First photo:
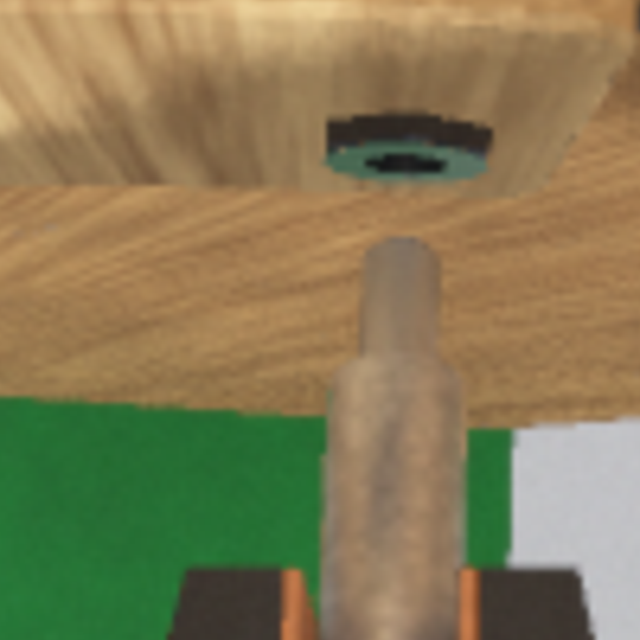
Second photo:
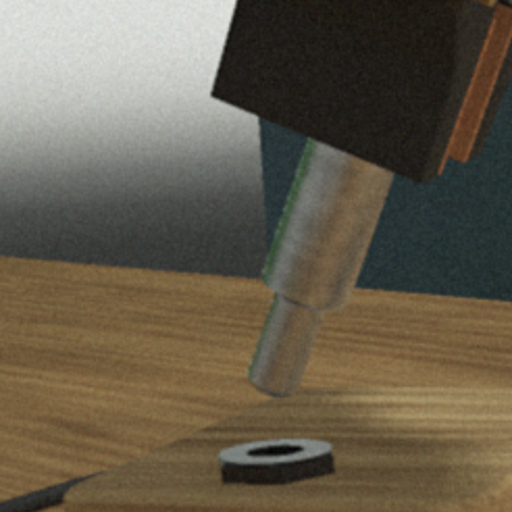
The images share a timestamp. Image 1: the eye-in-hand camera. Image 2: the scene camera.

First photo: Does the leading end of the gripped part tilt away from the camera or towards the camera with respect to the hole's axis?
Away
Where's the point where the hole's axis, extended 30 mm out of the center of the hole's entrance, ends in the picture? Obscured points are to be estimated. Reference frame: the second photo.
(252, 156)
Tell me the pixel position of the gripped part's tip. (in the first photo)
(401, 252)
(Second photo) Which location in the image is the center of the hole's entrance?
(275, 451)
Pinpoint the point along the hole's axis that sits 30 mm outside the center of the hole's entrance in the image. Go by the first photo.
(391, 593)
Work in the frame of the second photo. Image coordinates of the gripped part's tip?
(269, 389)
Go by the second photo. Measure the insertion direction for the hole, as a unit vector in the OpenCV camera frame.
[0.07, 0.99, 0.08]
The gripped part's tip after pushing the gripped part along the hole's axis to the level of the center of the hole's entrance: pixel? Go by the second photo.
(274, 451)
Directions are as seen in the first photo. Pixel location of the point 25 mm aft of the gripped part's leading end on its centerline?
(392, 583)
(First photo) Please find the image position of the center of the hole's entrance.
(405, 164)
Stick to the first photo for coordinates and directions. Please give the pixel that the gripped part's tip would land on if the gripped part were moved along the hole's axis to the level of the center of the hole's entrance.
(405, 164)
